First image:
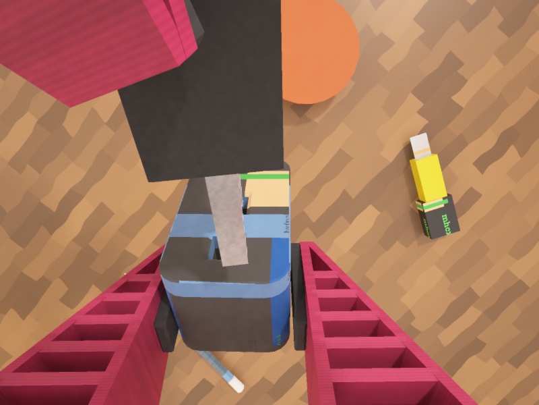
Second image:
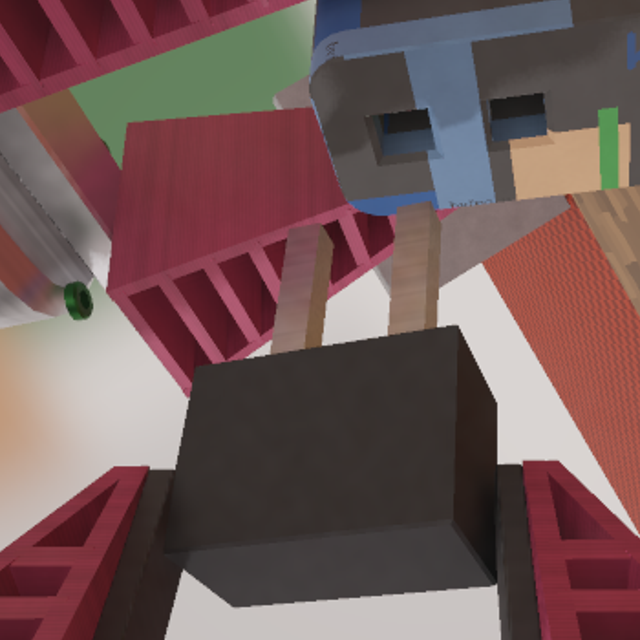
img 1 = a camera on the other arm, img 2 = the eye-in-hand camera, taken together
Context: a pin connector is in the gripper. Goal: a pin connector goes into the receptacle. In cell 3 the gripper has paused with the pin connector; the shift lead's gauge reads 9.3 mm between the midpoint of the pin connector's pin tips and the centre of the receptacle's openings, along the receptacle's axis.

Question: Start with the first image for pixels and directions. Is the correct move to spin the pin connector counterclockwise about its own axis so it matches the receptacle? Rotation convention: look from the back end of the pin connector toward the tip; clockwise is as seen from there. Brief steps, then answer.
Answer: Across its tip, its midline runs from (221,227) to (244,224)
Matched to the receptacle, that would run from (222,225) to (244,225)
So it's rolled about 9° counterclockwise
=> No
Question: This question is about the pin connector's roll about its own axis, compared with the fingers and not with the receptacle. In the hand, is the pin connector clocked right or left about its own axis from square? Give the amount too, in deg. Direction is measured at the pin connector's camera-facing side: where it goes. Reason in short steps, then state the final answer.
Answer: Across its tip, its midline runs from (221,227) to (244,224)
Square in the fingers, that would run from (222,224) to (244,227)
So it's rolled about 17° right
=> 17° right
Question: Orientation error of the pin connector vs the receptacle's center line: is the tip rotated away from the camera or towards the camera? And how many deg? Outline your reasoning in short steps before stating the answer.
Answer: Tip at (233,225)
30 mm back along its center line: (202,20)
If it were straight, that would be at (206,16)
The difference has a component of 3.0 px towards the camera
At about 2.41 px/mm, that's 3.0 / 2.41 = 1.2 mm
Its back end leans asin(1.2 / 30) = 2° that way, so its tip points away from the camera
=> 2° away
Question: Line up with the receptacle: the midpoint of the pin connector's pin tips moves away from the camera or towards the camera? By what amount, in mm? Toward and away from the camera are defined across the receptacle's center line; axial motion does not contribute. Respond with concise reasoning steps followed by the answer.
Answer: The first image: tip at (233,225), receptacle at (229,222)
The second image: tip at (364,226), receptacle at (460,130)
Let g be the gap along the axis, d the offset away from the first image's camera, and s the offset to the right in the first image
s ≈ 0.6 mm
In the first image it looks -0.6 mm out along the axis: 0.74 g + 0.67 d = -0.6
In the second image it looks -10.3 mm across the axis (right is positive): 0.95 d + 0.31 s = -10.3
Solving: g = 9.2 mm, d = -11.0 mm
=> 11.0 mm away
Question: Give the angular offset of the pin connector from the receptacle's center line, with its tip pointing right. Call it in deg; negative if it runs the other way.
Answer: 1
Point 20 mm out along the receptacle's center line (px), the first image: (217,131)
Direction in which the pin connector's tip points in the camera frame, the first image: [0.04, 0.74, 0.67]
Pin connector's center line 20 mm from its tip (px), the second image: (348,388)
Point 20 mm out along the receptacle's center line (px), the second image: (466,278)
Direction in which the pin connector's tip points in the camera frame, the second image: [0.04, -0.83, 0.56]
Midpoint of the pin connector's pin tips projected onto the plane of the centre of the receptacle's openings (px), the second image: (366,162)
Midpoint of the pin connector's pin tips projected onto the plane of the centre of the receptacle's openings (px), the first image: (238,264)
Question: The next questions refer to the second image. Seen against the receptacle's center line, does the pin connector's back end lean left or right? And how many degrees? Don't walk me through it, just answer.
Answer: 3° left
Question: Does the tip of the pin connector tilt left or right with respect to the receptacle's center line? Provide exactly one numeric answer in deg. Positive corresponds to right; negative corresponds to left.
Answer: 3
